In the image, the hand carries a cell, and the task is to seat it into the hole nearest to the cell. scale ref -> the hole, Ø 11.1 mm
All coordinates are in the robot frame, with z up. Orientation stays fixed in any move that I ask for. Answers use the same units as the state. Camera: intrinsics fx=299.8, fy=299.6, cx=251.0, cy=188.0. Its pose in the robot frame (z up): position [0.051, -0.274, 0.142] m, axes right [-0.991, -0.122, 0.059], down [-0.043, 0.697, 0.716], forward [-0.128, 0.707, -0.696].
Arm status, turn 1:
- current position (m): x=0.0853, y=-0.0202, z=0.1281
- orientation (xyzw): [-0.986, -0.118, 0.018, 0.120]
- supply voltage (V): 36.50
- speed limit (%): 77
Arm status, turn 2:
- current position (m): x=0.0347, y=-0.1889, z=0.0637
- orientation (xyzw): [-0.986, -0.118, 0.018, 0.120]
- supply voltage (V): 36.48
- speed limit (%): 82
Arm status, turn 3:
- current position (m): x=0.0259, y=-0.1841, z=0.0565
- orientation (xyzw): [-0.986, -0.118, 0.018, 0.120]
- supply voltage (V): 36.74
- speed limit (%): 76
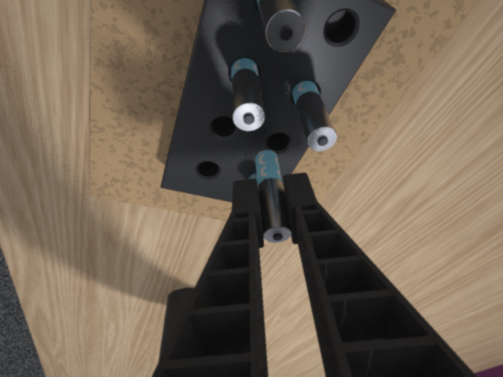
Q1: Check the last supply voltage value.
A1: 36.74 V

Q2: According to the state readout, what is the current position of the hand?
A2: x=0.0259, y=-0.1841, z=0.0565

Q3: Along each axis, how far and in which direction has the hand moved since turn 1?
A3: x=-0.0594, y=-0.1639, z=-0.0716
